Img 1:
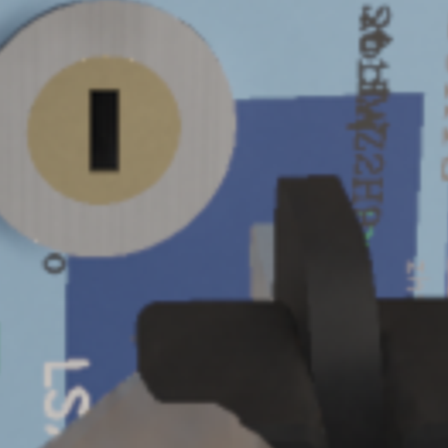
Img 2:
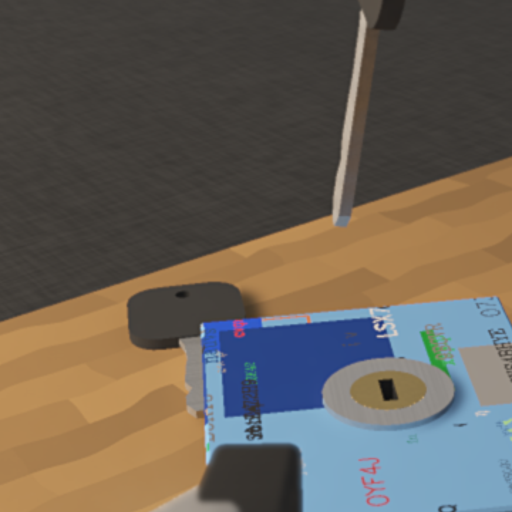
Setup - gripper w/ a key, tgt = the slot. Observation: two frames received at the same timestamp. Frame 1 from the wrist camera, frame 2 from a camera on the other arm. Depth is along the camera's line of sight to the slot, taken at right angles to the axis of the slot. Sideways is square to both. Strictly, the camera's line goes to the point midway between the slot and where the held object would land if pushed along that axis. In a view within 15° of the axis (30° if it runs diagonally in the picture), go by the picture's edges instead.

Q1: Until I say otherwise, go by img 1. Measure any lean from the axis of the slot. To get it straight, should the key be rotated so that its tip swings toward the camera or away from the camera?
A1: Toward the camera
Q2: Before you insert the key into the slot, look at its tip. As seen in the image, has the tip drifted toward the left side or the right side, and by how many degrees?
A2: The right side, 5 degrees
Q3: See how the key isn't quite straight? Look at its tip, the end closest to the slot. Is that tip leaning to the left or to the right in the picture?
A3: Right
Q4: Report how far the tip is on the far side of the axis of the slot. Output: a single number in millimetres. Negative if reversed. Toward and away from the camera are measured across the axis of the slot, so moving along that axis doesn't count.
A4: +3.4
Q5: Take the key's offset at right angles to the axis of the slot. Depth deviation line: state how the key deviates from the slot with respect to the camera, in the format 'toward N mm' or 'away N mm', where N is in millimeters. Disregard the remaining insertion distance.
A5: away 3.4 mm
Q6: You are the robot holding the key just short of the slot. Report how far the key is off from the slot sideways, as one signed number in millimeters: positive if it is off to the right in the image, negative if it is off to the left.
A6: +5.5 mm
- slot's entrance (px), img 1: (104, 130)
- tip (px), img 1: (264, 259)
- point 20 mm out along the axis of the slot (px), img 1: (146, 213)
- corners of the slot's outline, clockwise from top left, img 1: (89, 89), (119, 88), (118, 171), (88, 172)
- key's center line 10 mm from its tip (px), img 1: (273, 296)
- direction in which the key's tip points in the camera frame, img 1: [-0.01, -0.20, 0.98]
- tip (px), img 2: (339, 223)
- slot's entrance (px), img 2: (388, 389)
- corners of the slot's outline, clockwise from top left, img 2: (377, 380), (392, 378), (398, 400), (383, 401)
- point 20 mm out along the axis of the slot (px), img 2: (384, 277)
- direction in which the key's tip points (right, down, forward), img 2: [-0.14, 0.80, 0.58]
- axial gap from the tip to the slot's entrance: 29.4 mm
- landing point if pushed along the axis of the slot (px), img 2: (348, 392)
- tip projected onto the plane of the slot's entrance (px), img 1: (184, 131)
